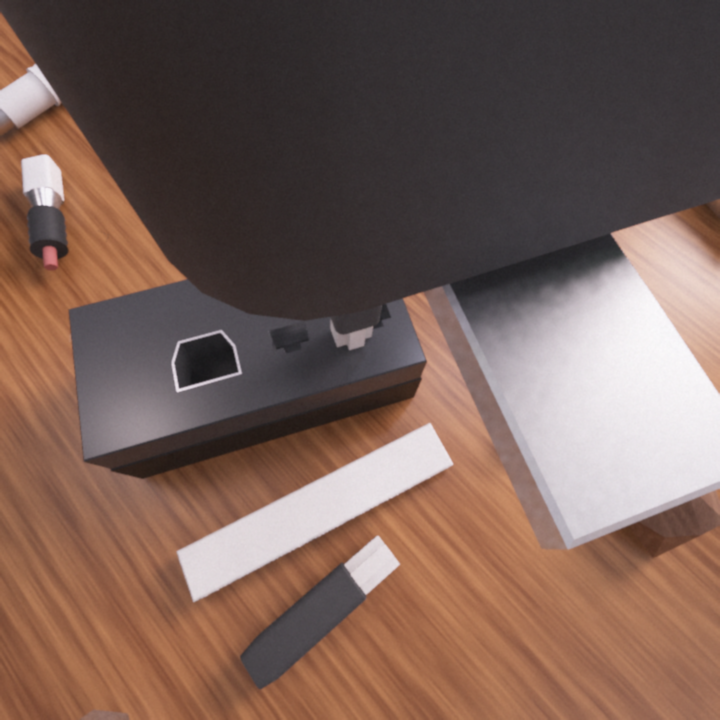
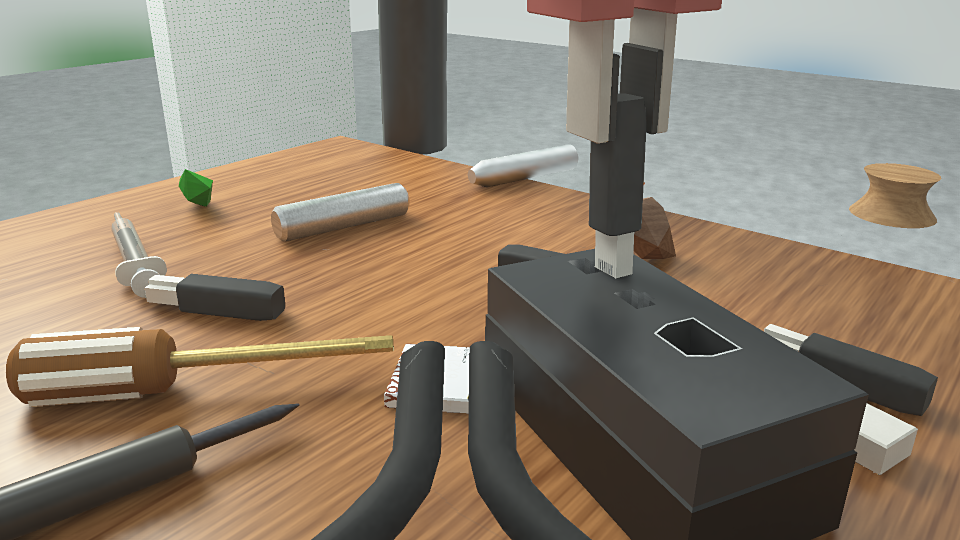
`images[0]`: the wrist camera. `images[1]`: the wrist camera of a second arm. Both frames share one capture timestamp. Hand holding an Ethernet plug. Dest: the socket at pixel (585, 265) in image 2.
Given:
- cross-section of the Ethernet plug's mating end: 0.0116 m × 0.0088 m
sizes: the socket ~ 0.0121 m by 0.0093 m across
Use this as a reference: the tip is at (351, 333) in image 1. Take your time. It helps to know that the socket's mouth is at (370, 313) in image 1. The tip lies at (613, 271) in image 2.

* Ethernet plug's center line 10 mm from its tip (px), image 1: (351, 319)
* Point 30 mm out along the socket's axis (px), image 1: (373, 264)
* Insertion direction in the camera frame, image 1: [-0.01, 0.35, 0.94]
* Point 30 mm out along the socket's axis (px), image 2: (591, 179)
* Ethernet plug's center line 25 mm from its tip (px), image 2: (615, 198)
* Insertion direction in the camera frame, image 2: [-0.01, 0.91, 0.40]
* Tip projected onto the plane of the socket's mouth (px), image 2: (613, 272)
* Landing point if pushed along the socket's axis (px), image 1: (351, 334)

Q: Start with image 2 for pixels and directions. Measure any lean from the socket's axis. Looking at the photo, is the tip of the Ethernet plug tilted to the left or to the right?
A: To the right.

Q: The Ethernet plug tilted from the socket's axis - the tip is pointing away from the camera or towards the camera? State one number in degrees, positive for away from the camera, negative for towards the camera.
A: -1

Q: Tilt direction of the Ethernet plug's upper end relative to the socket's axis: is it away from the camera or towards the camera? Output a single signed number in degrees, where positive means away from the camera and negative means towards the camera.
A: 1

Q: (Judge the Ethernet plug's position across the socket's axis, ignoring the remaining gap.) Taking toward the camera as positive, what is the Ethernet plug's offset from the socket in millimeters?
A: 3.8 mm

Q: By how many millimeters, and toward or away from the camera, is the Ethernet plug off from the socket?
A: 3.8 mm toward the camera.

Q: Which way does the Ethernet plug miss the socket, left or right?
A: right

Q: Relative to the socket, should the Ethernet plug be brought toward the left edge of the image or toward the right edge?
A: It should be brought toward the left edge.

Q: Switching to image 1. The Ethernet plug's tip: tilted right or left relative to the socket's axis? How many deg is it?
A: 2° left
